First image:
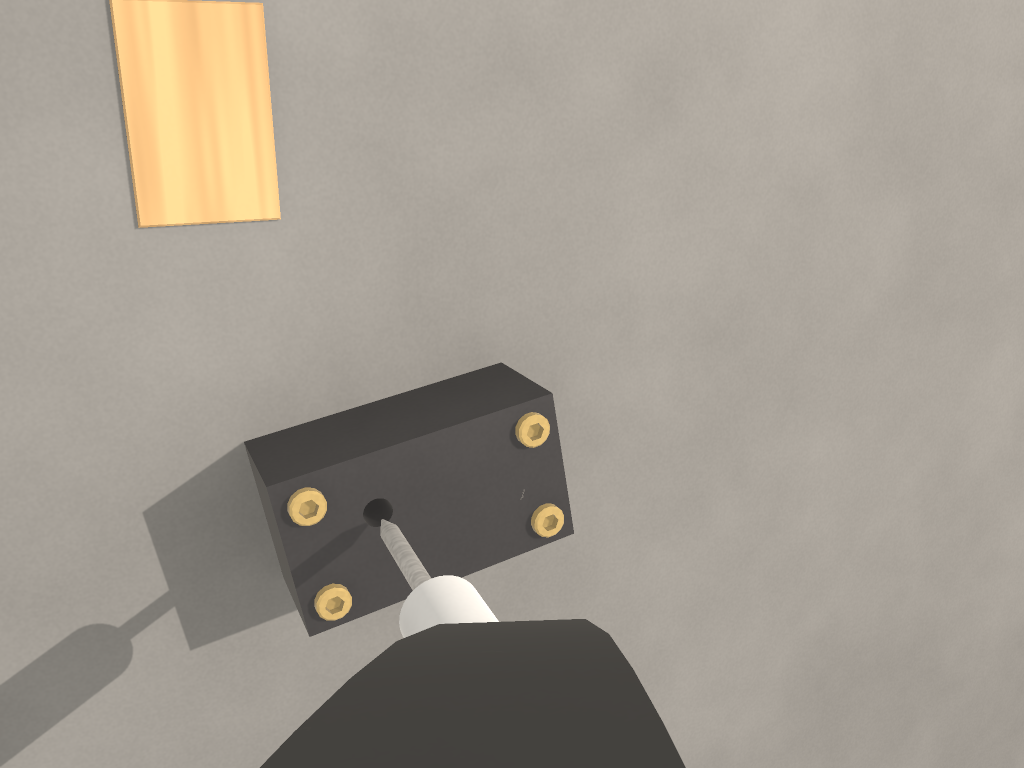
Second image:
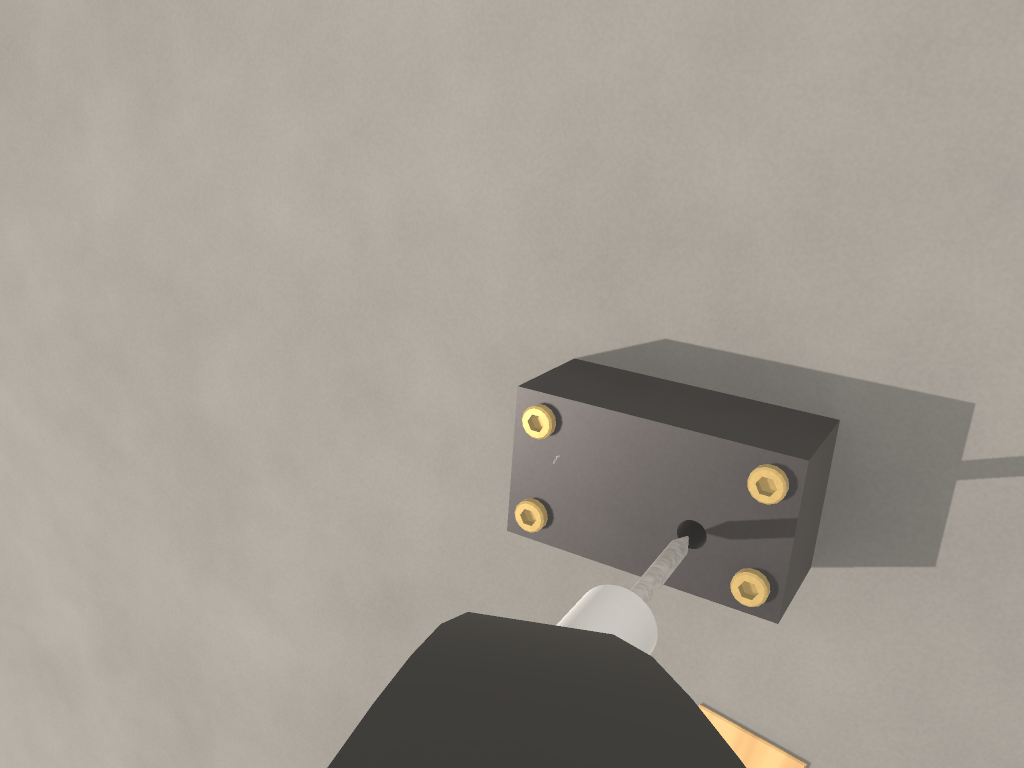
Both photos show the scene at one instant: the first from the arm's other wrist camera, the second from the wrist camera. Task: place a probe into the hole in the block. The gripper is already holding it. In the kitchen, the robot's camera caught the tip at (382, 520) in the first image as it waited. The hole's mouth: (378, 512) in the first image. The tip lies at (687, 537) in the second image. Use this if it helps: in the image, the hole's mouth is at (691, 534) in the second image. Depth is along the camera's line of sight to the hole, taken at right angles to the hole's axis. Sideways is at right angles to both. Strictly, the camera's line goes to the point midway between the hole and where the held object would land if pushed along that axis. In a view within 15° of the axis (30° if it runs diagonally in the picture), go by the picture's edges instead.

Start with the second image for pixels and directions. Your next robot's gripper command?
It's lined up and straight, so guide it straight in.
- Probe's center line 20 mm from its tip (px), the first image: (415, 573)
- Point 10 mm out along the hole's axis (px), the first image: (395, 535)
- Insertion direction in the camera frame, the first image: [-0.42, -0.27, 0.87]
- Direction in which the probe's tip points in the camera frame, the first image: [-0.38, -0.29, 0.88]
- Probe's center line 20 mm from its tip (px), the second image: (646, 587)
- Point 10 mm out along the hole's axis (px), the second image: (670, 557)
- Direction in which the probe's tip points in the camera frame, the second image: [0.48, -0.24, 0.85]
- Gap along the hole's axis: 2.4 mm
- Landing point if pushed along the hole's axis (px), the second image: (692, 532)
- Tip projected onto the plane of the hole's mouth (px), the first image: (378, 515)
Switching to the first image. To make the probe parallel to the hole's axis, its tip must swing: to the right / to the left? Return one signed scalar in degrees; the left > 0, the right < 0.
2
